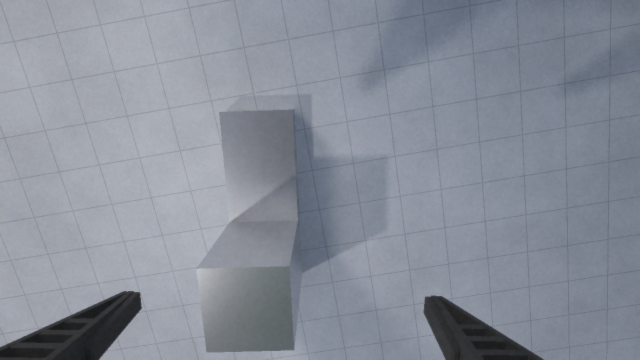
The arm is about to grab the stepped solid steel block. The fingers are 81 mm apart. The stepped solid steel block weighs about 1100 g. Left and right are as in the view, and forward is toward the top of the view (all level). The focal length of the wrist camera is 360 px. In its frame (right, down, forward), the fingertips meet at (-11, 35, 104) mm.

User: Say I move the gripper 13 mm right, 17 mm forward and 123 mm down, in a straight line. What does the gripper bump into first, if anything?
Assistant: The stepped solid steel block

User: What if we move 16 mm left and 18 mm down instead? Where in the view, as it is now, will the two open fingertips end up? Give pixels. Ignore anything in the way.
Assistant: (118, 270) and (360, 274)

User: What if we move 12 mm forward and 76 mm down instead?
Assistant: (214, 190) and (381, 193)
